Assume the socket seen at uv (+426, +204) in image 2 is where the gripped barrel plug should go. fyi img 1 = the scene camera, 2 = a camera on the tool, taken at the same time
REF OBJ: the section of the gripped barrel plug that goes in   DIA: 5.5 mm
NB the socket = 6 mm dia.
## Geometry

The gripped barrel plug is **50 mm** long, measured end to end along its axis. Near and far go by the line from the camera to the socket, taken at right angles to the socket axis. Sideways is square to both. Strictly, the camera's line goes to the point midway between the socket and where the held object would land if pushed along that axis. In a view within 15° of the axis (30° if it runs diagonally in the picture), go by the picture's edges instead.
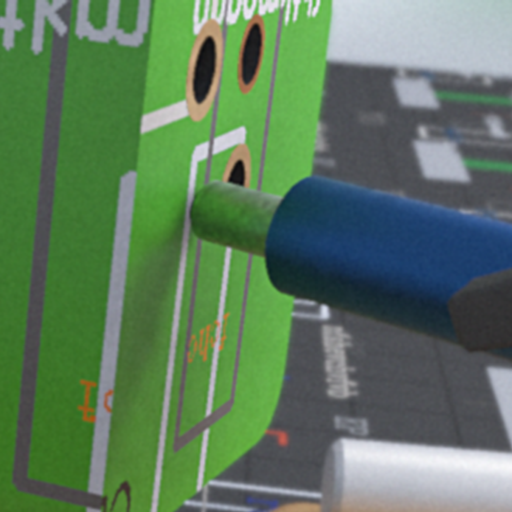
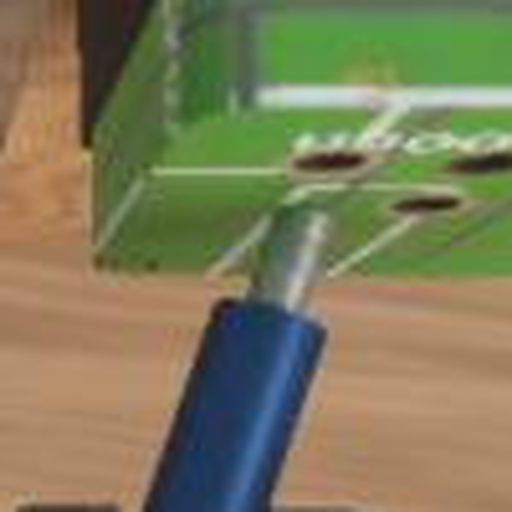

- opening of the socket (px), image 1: (234, 190)
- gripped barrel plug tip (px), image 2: (307, 210)
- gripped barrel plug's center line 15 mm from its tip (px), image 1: (340, 246)
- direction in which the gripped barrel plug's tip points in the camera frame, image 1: [-0.67, -0.30, 0.68]
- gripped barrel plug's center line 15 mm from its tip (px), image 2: (255, 360)
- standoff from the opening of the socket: 1 mm
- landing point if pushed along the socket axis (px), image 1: (194, 207)
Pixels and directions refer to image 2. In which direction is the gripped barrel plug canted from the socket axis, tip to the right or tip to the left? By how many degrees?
18° right
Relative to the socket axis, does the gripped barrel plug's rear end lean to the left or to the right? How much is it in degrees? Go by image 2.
18° left
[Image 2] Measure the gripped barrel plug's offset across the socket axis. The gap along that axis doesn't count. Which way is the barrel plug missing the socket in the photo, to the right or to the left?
It's missing it to the left.
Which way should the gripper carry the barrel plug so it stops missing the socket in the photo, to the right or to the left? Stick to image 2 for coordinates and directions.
It should carry it to the right.
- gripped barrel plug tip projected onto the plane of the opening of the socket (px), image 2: (307, 202)
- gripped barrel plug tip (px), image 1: (203, 208)
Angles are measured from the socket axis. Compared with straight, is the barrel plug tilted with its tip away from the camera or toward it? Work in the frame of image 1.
It's tilted with its tip away from the camera.
